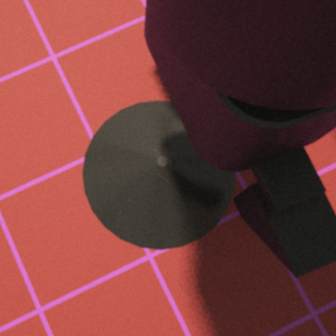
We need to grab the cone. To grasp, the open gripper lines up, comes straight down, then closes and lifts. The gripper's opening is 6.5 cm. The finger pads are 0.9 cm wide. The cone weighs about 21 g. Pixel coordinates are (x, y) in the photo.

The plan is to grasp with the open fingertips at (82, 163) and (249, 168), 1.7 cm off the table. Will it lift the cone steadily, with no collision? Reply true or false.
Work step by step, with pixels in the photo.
Way in: clear.
The fingers overlap it by 0.2 cm from their tips.
They meet a corner or a slope.
That's too steep for friction to hold.
Answer: false
